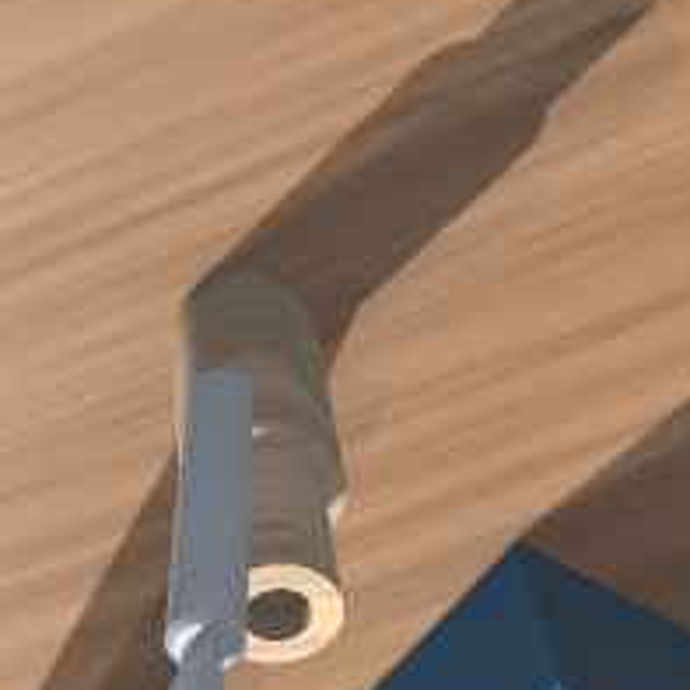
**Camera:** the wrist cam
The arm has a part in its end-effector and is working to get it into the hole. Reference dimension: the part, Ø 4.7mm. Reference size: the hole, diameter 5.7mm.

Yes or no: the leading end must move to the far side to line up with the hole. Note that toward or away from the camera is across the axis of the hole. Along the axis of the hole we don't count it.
yes
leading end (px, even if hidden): (219, 394)
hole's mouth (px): (277, 615)
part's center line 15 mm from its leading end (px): (212, 522)
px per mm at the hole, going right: 12.4
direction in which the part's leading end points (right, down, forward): [0.05, -0.49, 0.87]
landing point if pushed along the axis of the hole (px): (218, 384)
